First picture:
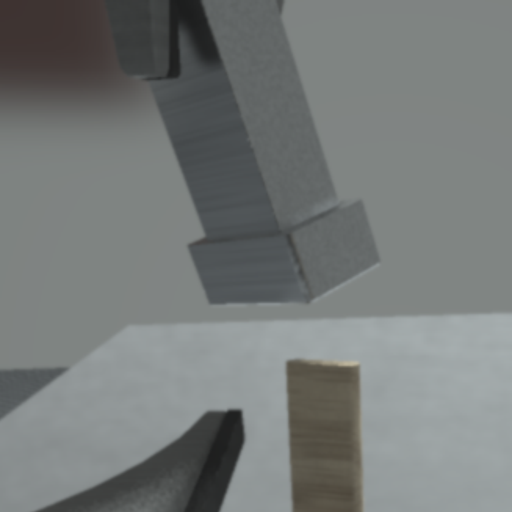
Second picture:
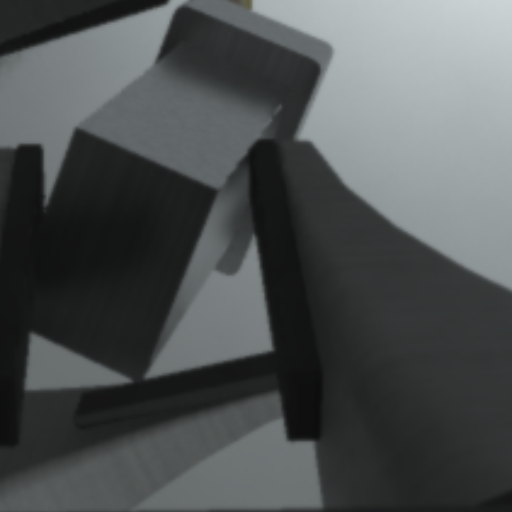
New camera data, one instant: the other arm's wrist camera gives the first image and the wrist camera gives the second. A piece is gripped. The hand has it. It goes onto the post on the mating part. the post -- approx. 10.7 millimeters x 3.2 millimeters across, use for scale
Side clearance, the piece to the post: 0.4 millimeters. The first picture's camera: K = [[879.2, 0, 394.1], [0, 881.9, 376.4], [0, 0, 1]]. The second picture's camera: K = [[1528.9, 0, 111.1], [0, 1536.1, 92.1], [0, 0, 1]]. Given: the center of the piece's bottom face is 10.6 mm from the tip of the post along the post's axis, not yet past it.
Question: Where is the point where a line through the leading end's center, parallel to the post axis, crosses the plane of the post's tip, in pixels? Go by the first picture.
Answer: (296, 364)

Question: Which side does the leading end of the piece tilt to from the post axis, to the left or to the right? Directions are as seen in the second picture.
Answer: Right

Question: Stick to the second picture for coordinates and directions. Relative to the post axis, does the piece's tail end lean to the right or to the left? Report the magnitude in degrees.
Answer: Left, 13°

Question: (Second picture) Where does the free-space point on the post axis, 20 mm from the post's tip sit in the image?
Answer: (257, 190)

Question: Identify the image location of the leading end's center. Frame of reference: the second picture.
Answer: (225, 120)

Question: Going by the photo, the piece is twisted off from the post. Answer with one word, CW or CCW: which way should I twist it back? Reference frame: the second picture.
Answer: CCW

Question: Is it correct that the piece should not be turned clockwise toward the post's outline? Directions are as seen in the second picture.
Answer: Yes

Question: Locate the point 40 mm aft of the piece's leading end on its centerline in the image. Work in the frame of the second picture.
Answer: (113, 250)

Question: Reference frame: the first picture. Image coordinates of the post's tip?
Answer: (322, 362)

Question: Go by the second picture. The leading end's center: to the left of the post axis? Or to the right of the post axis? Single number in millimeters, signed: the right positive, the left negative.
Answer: -2

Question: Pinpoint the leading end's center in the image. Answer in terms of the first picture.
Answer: (293, 285)

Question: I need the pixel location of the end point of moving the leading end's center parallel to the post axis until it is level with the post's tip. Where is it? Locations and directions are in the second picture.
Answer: (219, 77)

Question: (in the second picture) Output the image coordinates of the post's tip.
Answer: (242, 101)

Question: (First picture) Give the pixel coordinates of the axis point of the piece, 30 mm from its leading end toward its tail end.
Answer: (214, 52)

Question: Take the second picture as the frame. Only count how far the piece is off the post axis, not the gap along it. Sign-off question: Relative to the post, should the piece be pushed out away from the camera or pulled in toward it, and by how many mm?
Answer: Out away from the camera, 3 mm

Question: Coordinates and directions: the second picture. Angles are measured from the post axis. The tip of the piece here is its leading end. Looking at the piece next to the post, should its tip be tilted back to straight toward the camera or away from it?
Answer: Its tip should be tilted back toward the camera.

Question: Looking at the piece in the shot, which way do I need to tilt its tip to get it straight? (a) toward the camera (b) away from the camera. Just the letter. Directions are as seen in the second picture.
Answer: a

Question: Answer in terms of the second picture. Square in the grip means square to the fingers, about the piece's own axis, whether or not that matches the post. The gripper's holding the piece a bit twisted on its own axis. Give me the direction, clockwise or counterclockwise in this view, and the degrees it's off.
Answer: Clockwise, 22°

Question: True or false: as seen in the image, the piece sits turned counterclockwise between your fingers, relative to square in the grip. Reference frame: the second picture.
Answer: False

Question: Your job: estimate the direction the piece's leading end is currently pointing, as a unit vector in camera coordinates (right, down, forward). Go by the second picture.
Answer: [0.26, -0.21, 0.94]

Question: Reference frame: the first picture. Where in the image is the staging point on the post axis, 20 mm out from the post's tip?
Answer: (317, 212)

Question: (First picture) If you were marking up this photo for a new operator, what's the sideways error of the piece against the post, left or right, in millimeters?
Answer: Left, 3 mm

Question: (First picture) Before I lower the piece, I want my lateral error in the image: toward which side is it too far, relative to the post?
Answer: The left.
